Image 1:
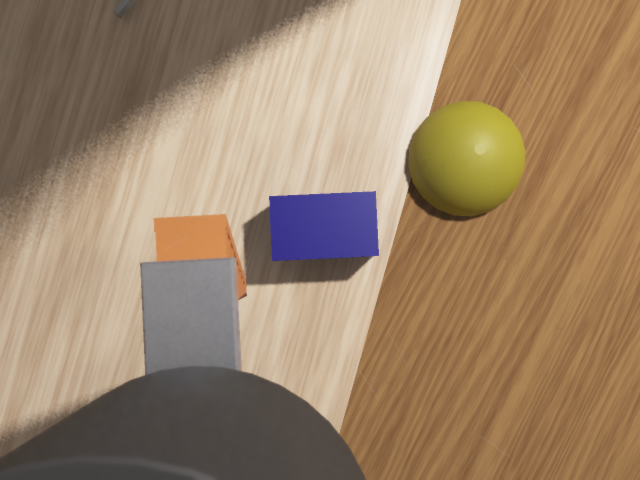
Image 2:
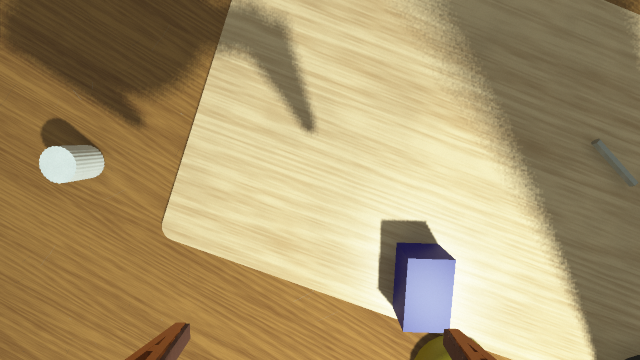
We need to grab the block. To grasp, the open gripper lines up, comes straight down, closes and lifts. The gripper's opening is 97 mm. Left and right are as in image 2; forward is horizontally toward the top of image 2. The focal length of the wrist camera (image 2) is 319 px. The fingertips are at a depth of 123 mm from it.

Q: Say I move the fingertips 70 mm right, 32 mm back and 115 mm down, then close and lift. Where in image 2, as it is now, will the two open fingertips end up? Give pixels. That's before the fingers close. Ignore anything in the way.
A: (347, 279) and (475, 281)

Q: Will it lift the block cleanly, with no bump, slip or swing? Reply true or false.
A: true

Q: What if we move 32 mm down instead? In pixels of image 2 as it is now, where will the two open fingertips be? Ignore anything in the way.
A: (217, 290) and (417, 294)

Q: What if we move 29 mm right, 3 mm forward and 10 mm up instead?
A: (262, 341) and (538, 347)

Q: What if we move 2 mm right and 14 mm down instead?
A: (207, 310) and (434, 315)

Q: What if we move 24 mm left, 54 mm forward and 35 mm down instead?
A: (164, 179) and (370, 184)
